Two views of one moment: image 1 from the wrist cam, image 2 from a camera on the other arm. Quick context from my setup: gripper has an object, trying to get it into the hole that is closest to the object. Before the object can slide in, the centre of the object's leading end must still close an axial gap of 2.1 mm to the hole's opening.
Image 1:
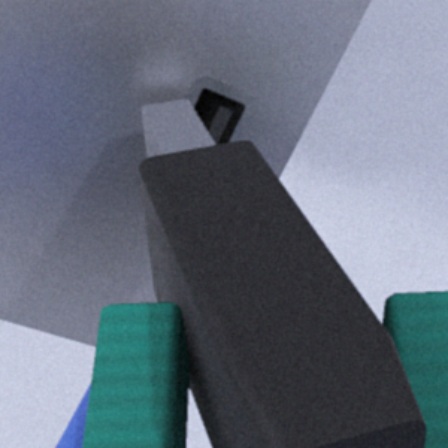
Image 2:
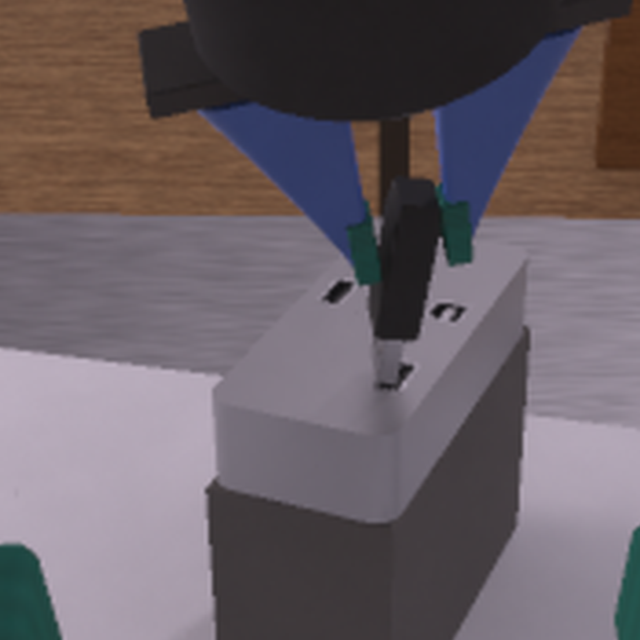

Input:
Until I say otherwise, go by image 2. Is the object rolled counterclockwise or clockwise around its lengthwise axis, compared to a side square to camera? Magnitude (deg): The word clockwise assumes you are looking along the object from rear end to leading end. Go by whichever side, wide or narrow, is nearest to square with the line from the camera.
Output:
Unclear from this view: somewhere between 5° counterclockwise and 37° counterclockwise. I'd look again from closer, or from another side.
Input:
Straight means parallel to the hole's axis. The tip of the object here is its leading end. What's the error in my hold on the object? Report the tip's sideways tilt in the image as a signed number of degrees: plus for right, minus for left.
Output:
-9°
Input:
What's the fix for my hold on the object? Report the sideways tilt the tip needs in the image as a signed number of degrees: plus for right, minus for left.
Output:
9°
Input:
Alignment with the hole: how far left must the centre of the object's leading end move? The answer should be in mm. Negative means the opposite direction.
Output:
-3.0
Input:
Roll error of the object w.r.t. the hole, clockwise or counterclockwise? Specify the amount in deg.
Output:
Counterclockwise, 30°
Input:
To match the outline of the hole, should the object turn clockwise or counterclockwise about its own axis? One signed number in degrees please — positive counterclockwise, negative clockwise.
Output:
-30
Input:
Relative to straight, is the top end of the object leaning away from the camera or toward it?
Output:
It leans 5 degrees toward the camera.
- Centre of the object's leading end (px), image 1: (170, 158)
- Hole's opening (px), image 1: (199, 150)
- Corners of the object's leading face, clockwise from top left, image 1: (140, 105), (187, 97), (197, 207), (154, 216)
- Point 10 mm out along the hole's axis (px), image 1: (211, 191)
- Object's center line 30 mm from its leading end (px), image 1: (269, 352)
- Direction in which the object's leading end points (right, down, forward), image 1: [-0.32, -0.53, 0.79]
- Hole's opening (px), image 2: (396, 376)
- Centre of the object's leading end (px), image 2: (383, 368)
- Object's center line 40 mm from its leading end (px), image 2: (414, 209)
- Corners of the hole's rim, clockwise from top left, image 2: (397, 361), (416, 365), (396, 391), (376, 387)
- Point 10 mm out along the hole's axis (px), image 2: (397, 336)
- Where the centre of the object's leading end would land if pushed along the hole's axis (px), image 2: (383, 376)
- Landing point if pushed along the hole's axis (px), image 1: (168, 151)
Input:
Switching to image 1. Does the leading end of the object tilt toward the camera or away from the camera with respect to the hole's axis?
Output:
Toward
